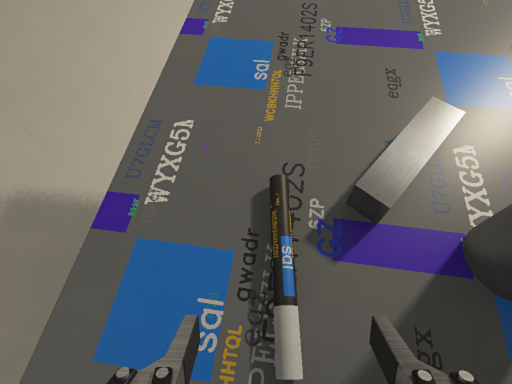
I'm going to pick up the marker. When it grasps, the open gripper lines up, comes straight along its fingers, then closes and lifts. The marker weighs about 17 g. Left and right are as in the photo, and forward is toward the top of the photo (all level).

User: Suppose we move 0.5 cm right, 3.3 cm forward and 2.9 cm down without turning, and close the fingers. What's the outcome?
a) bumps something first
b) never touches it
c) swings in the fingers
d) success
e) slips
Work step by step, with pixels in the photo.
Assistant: Open fingertips: [221, 276] and [354, 276]
Their height above the table: 2.3 cm
Way in: clear.
Between the pads: nothing. They close 0.2 cm short of it.
Answer: b
